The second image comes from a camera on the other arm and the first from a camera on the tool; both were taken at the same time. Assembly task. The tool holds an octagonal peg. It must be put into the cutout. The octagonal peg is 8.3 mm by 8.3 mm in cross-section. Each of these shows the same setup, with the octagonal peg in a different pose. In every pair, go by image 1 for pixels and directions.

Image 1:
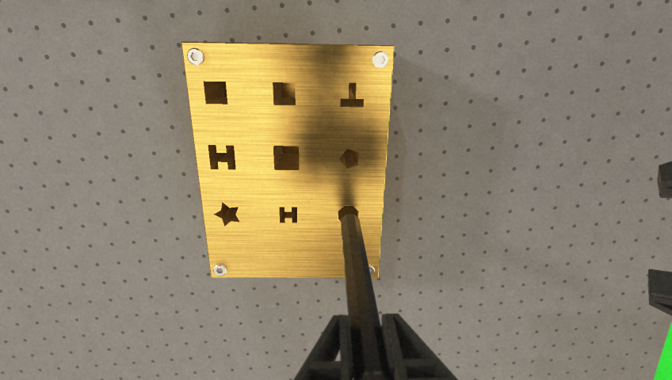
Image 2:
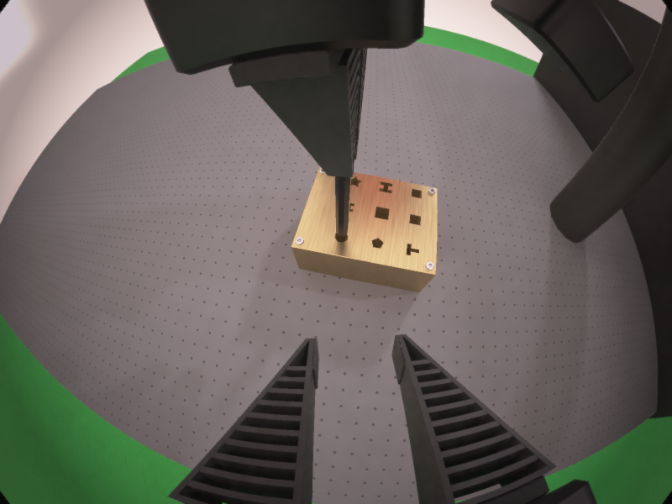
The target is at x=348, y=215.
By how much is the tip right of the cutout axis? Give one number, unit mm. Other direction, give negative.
0.3

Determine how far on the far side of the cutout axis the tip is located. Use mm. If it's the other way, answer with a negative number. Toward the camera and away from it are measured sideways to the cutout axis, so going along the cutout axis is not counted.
-0.5

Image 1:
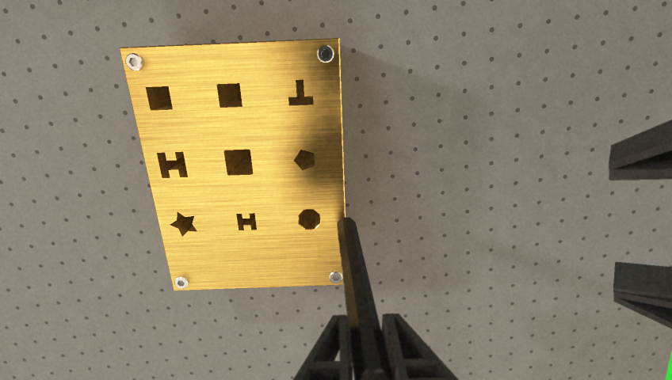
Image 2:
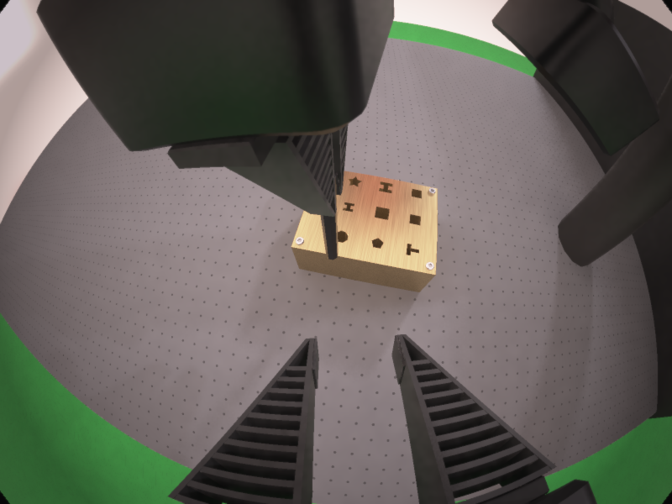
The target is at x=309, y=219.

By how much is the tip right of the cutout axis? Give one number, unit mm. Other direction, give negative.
16.6

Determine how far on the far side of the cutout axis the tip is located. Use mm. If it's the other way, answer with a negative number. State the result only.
1.9

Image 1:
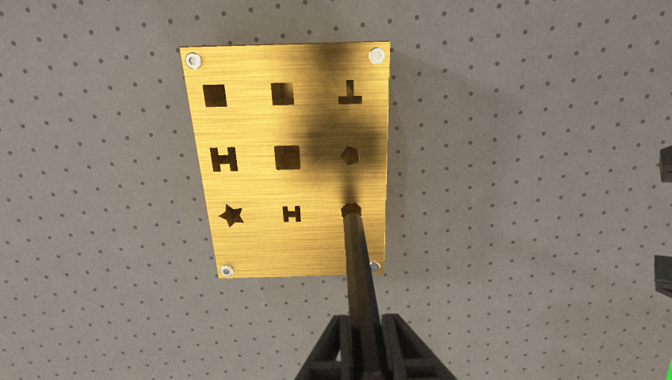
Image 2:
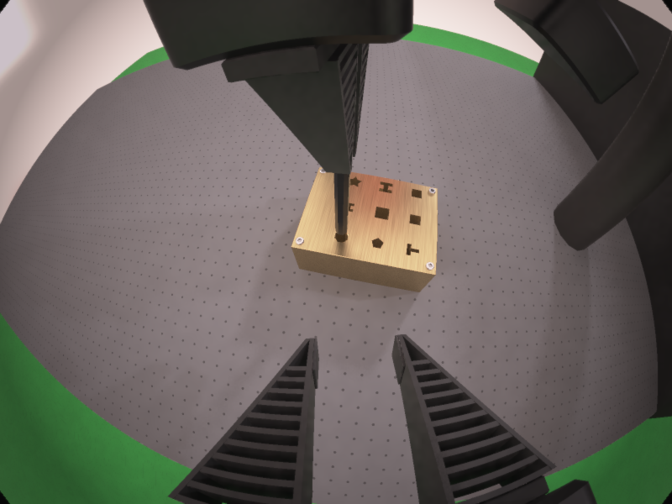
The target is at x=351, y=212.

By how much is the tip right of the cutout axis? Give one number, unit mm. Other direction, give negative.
0.0

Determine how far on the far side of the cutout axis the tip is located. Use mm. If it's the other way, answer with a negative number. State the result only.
0.0

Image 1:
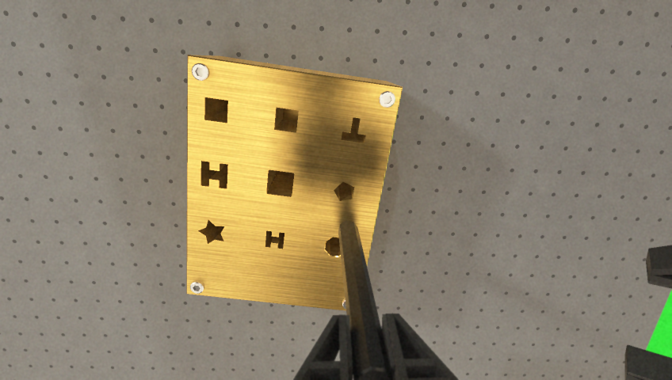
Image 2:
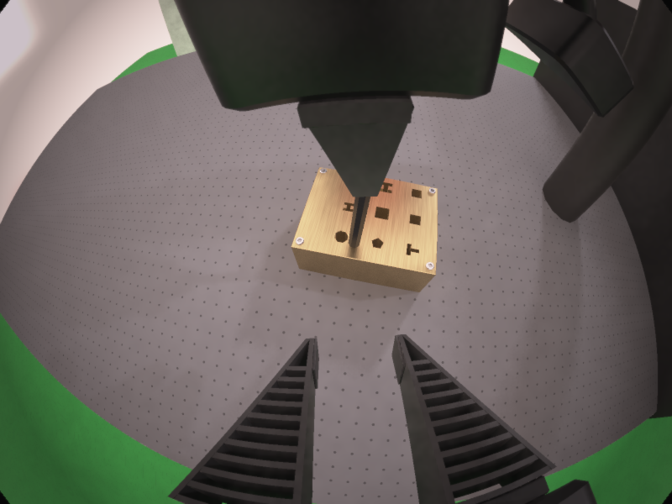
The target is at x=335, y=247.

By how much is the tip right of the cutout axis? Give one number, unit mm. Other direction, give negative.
6.2

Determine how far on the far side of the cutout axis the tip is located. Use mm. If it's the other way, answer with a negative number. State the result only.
-9.4

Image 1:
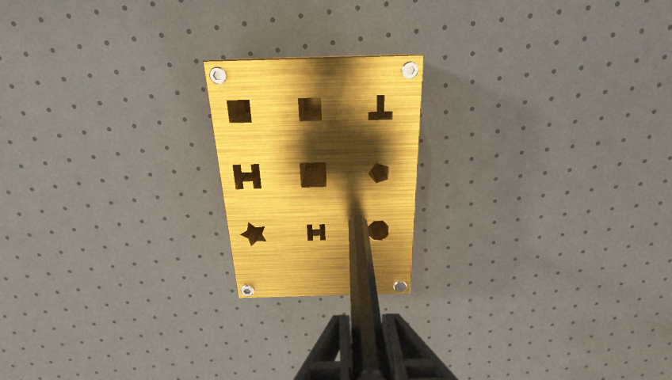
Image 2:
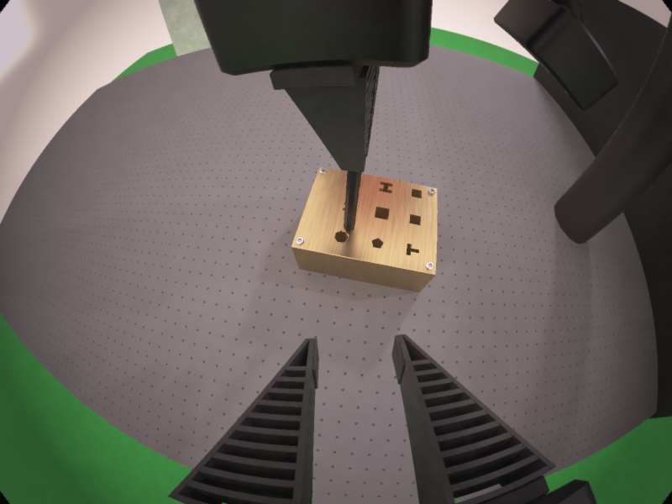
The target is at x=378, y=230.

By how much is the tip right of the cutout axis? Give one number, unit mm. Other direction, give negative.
-8.5

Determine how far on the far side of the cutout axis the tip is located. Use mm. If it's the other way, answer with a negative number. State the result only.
-5.7
